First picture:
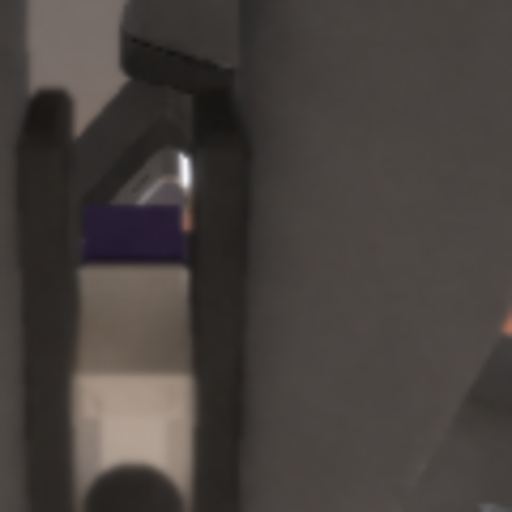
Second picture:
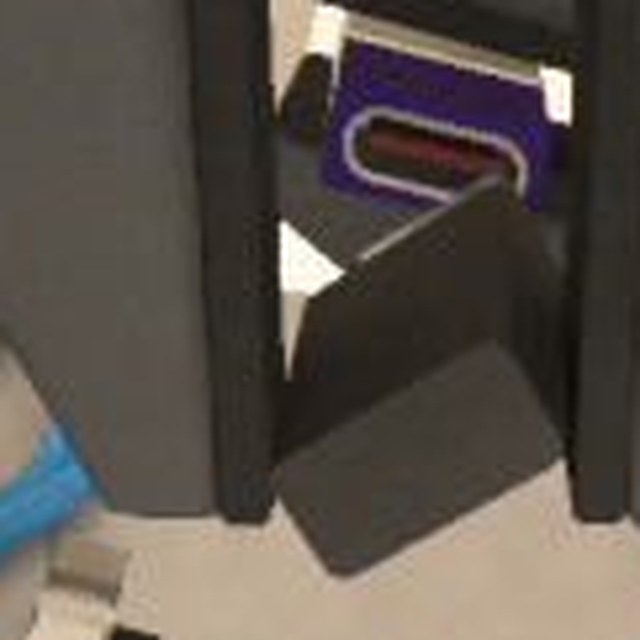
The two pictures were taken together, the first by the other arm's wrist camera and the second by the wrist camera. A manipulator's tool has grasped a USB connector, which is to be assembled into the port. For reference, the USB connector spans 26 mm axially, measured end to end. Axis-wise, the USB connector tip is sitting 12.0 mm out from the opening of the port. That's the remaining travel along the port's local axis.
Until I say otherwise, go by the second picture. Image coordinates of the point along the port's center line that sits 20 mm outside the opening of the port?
[436, 301]

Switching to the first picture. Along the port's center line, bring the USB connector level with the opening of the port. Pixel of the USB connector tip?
[135, 311]

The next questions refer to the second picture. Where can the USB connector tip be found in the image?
[437, 237]

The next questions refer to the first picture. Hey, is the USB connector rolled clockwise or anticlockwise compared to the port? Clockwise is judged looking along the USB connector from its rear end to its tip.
Anticlockwise

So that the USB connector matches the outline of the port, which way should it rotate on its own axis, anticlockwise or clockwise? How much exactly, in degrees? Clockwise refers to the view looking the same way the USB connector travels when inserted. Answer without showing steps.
Clockwise, 45°

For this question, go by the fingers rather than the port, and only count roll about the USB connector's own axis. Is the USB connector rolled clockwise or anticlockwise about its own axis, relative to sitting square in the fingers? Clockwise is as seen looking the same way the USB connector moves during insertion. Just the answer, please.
Anticlockwise

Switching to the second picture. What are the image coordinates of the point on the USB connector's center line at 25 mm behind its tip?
[415, 459]

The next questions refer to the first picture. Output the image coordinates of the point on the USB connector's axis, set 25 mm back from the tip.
[134, 134]

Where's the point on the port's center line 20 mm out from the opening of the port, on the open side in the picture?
[133, 196]

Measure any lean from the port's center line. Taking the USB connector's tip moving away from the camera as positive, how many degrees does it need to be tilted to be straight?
2°

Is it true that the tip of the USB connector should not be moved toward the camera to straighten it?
Yes

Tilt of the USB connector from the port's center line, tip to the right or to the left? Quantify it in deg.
0°

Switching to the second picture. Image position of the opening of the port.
[435, 159]

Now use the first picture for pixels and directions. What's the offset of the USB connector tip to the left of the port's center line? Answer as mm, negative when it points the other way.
0

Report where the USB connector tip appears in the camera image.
[134, 237]

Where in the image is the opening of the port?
[133, 312]

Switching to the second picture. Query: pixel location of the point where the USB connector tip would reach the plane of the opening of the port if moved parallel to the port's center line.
[436, 157]
